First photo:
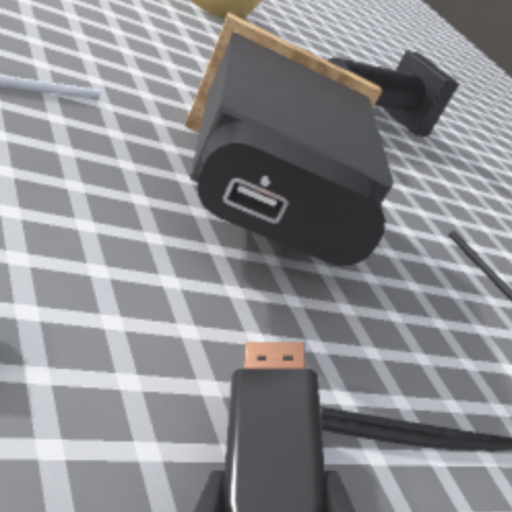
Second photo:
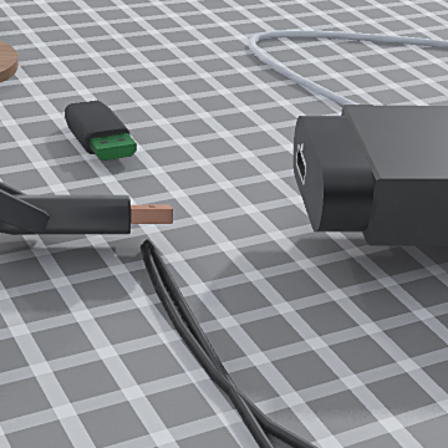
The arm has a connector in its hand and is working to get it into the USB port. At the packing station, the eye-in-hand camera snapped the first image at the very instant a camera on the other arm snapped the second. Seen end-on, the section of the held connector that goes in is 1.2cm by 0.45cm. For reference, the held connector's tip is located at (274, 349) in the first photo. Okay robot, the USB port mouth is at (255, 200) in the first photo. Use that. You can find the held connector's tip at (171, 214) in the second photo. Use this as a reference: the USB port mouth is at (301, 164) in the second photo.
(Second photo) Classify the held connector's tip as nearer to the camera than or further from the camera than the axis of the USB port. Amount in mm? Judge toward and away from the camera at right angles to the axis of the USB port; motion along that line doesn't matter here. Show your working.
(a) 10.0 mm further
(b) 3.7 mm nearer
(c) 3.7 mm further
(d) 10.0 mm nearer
The second photo: tip at (171, 214), USB port at (301, 164)
The first photo: tip at (274, 349), USB port at (255, 200)
Let g be the gap along the axis, d the offset away from the second photo's camera, and s the offset downward in the second photo
s ≈ 14.6 mm
In the second photo it looks 37.3 mm out along the axis: 0.98 g + 0.2 d = 37.3
In the first photo it looks 5.4 mm across the axis (right is positive): -0.99 d + 0.12 s = 5.4
Solving: g = 38.8 mm, d = -3.7 mm
=> b
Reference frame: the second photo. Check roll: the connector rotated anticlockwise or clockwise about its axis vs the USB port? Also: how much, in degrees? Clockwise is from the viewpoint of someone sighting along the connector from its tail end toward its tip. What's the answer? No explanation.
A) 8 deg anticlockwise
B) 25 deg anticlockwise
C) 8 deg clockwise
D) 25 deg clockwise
B
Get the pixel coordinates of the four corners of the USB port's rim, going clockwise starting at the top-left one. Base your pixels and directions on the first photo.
(235, 180), (284, 202), (275, 220), (226, 199)
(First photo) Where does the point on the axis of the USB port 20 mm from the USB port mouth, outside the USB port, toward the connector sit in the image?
(253, 242)
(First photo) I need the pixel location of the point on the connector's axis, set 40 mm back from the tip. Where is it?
(274, 497)
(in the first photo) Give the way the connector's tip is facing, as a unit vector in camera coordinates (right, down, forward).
[-0.01, -0.61, 0.79]
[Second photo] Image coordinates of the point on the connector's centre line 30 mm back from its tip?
(66, 214)
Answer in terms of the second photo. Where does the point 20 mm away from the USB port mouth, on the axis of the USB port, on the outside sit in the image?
(234, 163)
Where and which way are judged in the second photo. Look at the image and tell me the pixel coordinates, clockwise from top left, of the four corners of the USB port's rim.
(298, 146), (305, 166), (303, 182), (296, 162)
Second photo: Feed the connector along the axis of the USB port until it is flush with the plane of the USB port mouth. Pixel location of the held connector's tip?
(302, 214)
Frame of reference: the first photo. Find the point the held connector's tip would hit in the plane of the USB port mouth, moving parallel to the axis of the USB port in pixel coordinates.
(275, 254)
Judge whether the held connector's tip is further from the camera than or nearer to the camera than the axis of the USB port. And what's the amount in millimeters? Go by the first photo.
further, 14.2 mm
